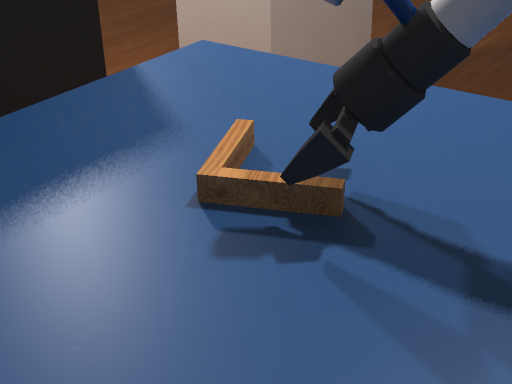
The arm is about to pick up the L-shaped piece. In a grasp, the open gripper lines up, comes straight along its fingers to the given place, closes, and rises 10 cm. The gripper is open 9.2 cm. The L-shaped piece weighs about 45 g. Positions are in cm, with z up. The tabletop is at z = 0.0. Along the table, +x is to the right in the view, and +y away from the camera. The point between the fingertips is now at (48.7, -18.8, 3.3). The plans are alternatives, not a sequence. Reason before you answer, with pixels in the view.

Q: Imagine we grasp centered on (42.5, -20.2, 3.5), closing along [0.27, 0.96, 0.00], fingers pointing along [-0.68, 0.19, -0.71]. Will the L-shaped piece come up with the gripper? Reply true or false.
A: Open fingertips: (198, 185) and (236, 133)
Their height above the table: 3.5 cm
Way in: clear.
Between the pads: nothing. They close 1.2 cm short of it.
Answer: false

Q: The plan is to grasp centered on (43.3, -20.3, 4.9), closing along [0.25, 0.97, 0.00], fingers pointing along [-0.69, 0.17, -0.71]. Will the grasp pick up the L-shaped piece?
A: Open fingertips: (210, 168) and (244, 118)
Their height above the table: 4.9 cm
Way in: clear.
Between the pads: nothing. They close 3.2 cm short of it.
Answer: No.

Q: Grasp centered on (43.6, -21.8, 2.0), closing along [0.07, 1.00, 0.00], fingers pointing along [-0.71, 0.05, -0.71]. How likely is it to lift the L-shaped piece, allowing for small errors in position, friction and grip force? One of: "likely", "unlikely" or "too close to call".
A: Open fingertips: (227, 216) and (239, 158)
Their height above the table: 2.0 cm
Way in: clear.
The fingers overlap it by 0.9 cm from their tips.
Width at the pads: 1.6 cm
Once gripped, the pads press on it head-on.
Weight: about 45 g
Center of mass: (250, 172)
The pads can hold that.
Answer: likely

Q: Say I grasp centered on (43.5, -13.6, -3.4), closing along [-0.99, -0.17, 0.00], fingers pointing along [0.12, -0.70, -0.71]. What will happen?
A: Open fingertips: (184, 203) and (288, 192)
Their height above the table: -3.4 cm
Way in: a finger hits the table at (281, 138).
Answer: A finger hits the table on the way in.

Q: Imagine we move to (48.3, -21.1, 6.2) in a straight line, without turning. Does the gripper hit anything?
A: Path of the gripper's tip: (299, 151) to (296, 127)
Height above the table: 3.3 cm to 6.2 cm
Nothing is in the way.
Answer: No

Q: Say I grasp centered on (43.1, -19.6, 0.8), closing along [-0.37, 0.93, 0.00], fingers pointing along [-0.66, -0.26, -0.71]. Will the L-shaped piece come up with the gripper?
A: Open fingertips: (210, 162) and (250, 212)
Their height above the table: 0.8 cm
Way in: a finger hits the L-shaped piece at (233, 139).
Answer: No.

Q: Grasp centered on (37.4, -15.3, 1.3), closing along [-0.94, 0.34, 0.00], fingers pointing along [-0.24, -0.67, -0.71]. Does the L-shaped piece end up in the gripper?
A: Open fingertips: (111, 151) and (212, 165)
Their height above the table: 1.3 cm
Way in: a finger hits the L-shaped piece at (221, 145).
Answer: No.
